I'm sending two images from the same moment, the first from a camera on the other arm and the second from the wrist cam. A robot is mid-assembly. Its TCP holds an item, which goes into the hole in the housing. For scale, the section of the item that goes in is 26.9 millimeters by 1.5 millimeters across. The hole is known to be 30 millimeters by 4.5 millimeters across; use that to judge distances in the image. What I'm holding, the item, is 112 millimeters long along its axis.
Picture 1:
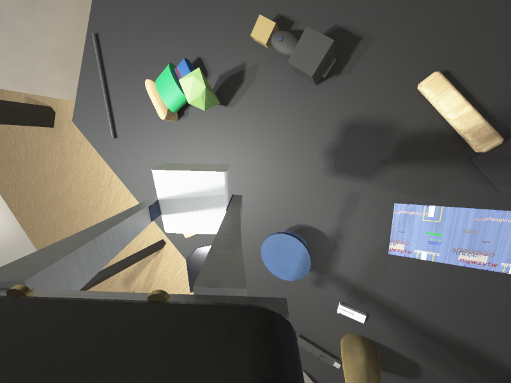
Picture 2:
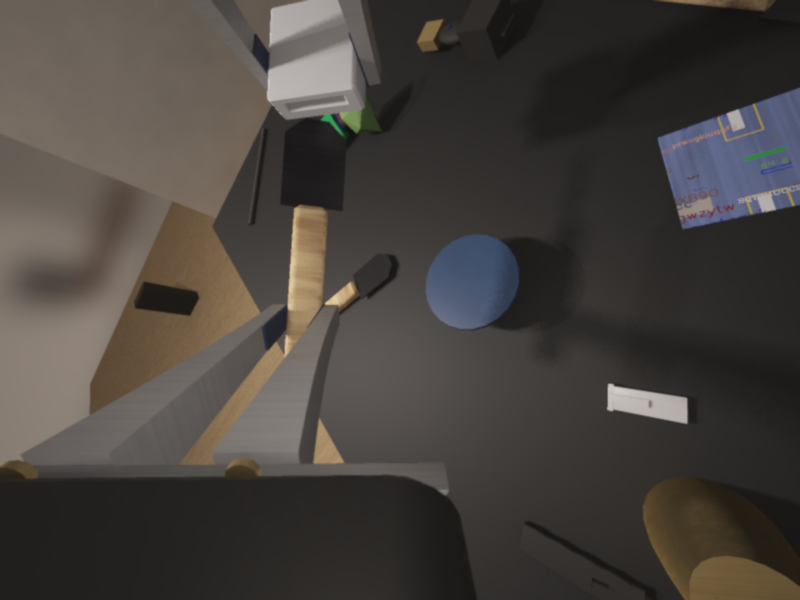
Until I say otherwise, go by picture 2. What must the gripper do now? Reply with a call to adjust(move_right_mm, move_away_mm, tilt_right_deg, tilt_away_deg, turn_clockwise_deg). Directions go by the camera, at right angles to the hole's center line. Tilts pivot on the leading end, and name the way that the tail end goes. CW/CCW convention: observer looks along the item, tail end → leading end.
adjust(-1.2, 5.7, 2, -1, -23)
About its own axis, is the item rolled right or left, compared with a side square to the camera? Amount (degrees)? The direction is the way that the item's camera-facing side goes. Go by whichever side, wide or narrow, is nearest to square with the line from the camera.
left, 7 deg
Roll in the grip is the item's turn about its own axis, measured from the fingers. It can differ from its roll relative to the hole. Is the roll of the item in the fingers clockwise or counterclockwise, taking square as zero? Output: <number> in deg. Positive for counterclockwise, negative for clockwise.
-11
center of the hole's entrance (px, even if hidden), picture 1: (199, 229)
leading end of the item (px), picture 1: (204, 246)
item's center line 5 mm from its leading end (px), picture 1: (205, 251)
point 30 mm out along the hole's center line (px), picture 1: (203, 261)
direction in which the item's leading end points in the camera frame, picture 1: [0.05, -0.91, -0.40]
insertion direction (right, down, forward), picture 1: [0.02, -0.92, -0.40]
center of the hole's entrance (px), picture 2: (315, 104)
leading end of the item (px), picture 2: (317, 120)
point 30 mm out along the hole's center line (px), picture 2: (313, 165)
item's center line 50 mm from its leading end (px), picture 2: (310, 228)
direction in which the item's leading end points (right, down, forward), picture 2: [0.05, -1.00, 0.04]
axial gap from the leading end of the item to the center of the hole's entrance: 0.011 m
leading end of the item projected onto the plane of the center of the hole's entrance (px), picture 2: (318, 96)
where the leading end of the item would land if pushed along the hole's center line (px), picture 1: (203, 232)
